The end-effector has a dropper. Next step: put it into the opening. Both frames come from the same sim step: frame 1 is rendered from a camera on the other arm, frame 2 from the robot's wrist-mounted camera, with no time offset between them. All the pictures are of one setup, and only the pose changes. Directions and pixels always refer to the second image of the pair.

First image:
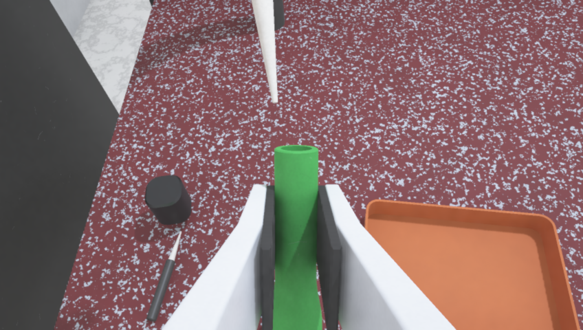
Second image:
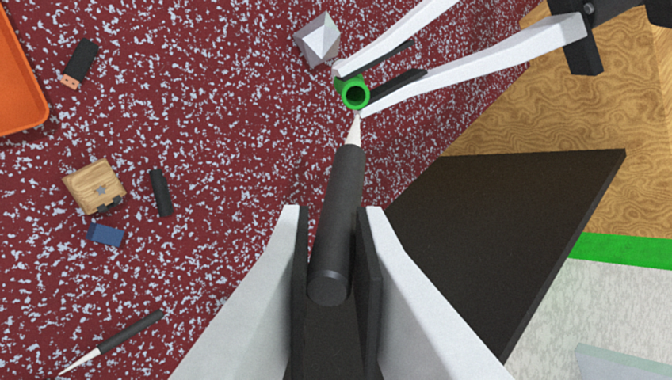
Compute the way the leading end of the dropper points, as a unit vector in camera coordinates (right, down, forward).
[0.10, -0.51, 0.85]

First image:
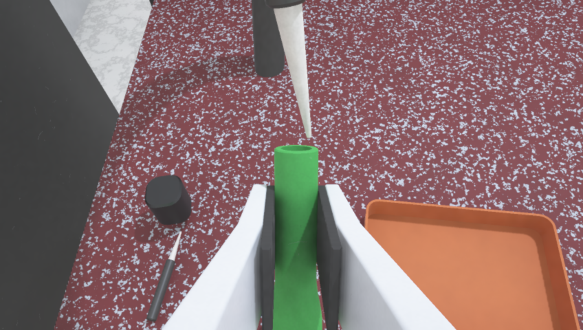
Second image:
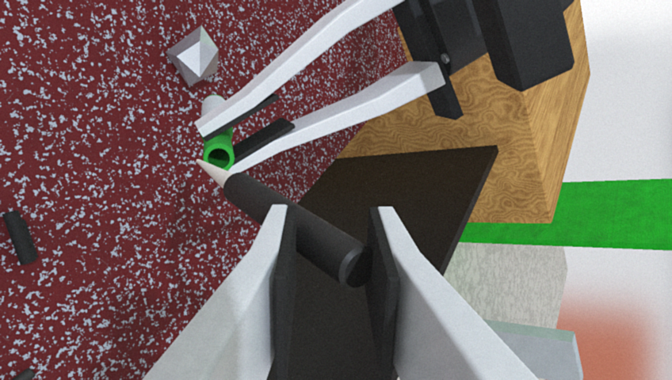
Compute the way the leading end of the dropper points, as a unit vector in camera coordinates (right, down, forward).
[-0.58, -0.28, 0.77]

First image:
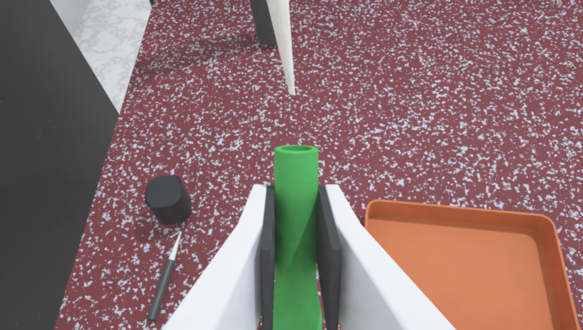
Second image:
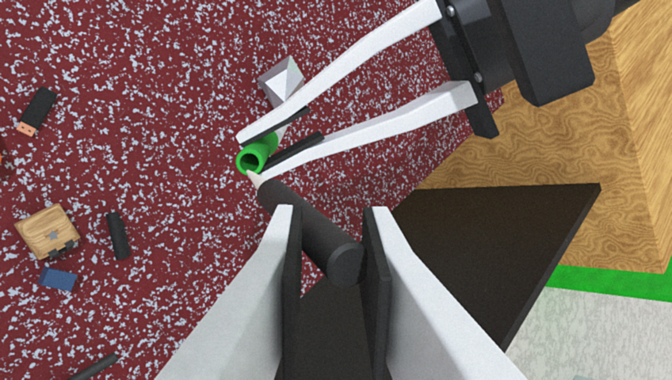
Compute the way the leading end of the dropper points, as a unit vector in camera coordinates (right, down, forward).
[-0.38, -0.24, 0.89]
